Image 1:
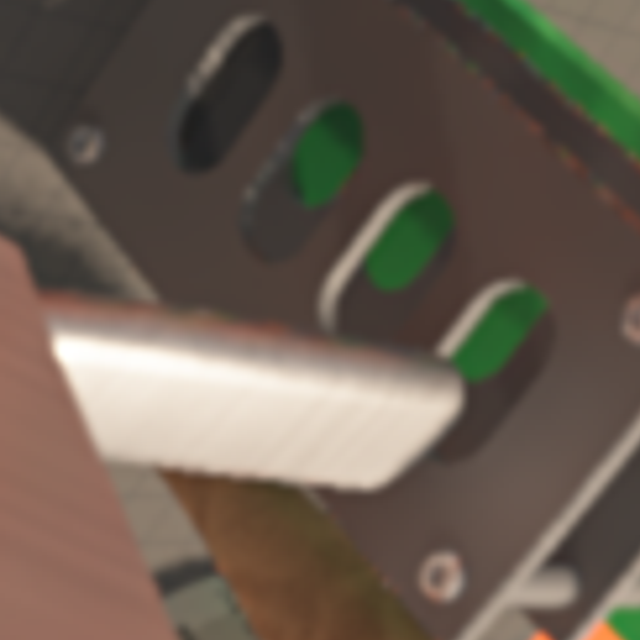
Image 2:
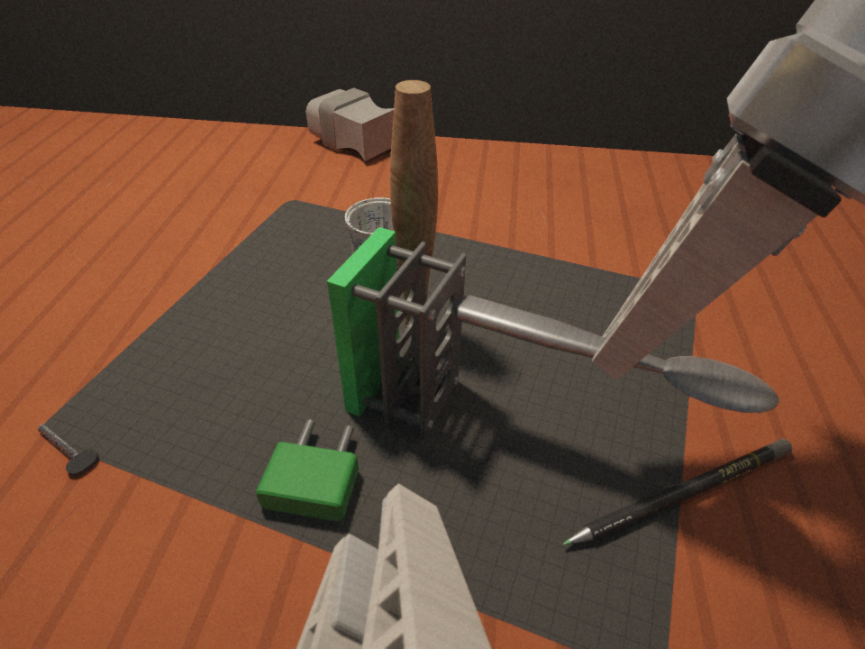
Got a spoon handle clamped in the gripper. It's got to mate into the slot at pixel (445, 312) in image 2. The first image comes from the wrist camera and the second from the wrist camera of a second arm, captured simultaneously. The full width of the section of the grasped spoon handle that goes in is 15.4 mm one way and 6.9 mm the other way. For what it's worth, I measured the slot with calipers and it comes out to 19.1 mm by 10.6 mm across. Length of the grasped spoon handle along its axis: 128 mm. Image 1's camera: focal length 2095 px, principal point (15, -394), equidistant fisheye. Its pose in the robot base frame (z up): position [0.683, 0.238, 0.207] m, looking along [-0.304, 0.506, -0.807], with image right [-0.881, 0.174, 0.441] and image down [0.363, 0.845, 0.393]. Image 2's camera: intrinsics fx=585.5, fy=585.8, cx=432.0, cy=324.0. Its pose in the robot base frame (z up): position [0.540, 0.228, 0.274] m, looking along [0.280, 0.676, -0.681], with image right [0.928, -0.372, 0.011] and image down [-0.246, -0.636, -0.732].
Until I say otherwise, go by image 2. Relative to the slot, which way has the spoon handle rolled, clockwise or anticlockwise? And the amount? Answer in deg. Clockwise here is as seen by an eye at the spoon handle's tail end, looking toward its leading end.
Clockwise, 7°

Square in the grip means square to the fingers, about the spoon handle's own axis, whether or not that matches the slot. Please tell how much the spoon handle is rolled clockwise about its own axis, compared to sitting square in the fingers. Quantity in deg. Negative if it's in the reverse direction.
-9

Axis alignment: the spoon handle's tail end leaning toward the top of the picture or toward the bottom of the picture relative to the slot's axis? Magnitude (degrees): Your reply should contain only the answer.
Up, 1°

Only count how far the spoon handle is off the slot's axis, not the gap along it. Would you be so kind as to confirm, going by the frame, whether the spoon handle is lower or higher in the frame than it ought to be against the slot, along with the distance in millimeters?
Higher, 4.4 mm

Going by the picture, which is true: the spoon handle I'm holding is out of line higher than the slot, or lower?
higher

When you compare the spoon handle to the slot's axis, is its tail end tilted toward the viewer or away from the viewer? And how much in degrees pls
0°

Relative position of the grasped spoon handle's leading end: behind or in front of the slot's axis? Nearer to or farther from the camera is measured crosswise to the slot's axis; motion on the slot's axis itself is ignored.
Behind

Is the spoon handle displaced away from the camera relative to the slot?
Yes
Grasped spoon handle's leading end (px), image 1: (426, 423)
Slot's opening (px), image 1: (480, 373)
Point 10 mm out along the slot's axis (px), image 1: (416, 361)
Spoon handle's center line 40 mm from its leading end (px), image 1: (127, 381)
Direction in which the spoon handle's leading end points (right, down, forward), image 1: [0.73, 0.36, 0.58]
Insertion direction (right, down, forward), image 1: [0.73, 0.37, 0.58]
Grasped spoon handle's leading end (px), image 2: (455, 305)
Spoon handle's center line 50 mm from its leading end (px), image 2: (568, 338)
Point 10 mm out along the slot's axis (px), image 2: (466, 319)
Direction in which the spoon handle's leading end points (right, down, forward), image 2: [-0.91, -0.28, 0.30]
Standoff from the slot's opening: 0.0017 m
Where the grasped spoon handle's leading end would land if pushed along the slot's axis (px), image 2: (451, 303)
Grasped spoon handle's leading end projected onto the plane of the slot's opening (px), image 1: (437, 425)

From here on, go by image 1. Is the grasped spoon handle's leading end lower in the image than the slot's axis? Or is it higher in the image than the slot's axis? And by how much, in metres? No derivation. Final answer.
Lower, 0.0055 m

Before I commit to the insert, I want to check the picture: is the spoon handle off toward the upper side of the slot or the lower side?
It's off toward the lower side in the picture.

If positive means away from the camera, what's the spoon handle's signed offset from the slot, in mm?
+3.8 mm
